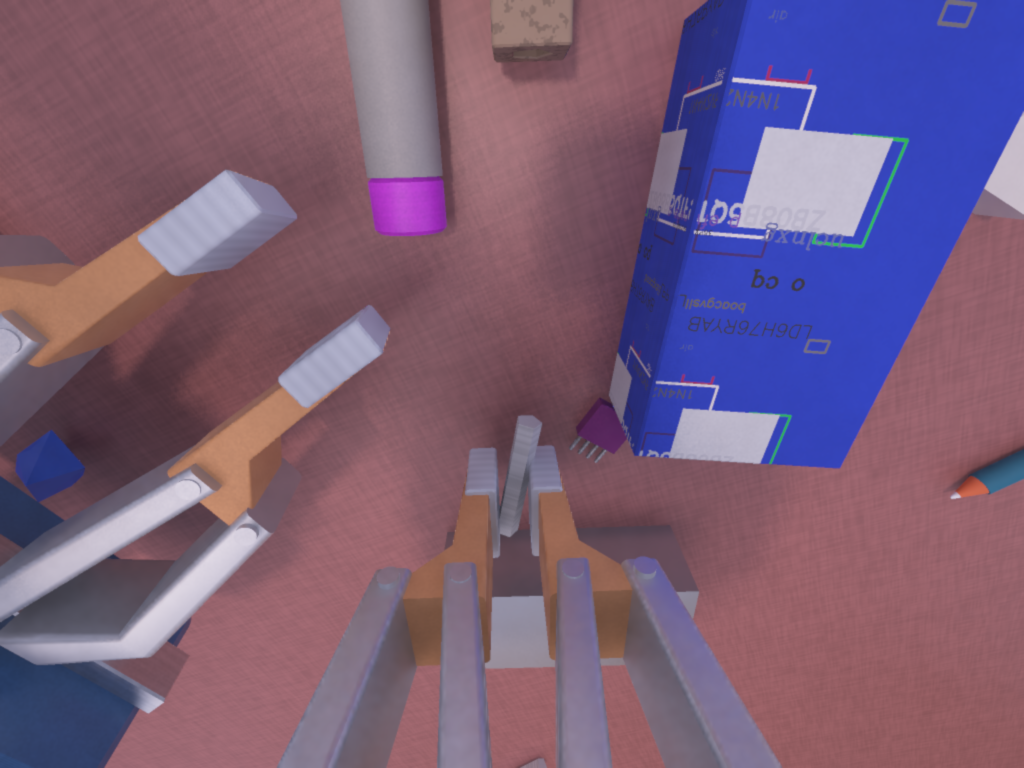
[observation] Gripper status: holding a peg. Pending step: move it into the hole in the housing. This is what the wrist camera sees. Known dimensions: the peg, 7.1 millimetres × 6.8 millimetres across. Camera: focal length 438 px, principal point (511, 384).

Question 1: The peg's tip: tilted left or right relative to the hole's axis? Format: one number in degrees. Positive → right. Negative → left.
11

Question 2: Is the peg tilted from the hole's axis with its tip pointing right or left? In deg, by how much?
11° right

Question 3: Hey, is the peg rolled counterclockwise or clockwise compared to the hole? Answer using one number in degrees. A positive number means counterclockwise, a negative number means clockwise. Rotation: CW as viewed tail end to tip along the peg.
-1

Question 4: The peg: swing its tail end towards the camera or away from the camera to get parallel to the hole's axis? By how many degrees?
1° away

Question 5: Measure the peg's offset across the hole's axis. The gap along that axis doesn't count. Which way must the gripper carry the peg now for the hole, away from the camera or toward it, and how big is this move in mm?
Away from the camera, 6.0 mm.

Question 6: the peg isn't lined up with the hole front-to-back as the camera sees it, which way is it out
forward, toward the camera

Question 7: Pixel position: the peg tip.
(529, 421)

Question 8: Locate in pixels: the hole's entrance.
(530, 54)

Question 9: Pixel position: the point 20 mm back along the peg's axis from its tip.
(517, 477)

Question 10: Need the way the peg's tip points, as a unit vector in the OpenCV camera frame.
[0.16, -0.89, -0.43]

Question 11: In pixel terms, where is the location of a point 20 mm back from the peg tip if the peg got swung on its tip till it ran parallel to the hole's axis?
(529, 478)

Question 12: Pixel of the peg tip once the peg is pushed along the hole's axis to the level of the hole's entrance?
(523, 47)

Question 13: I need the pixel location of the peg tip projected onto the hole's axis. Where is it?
(533, 410)
